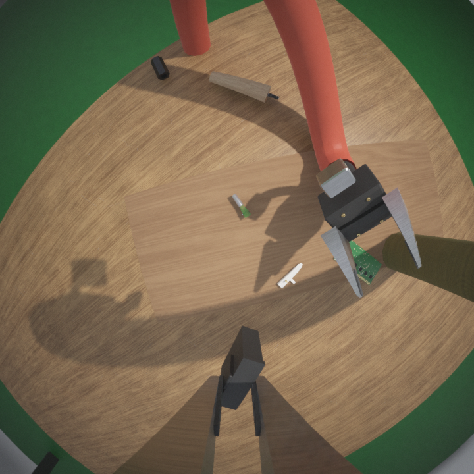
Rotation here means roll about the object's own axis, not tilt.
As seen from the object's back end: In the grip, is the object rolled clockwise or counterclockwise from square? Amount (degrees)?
Clockwise, 23°
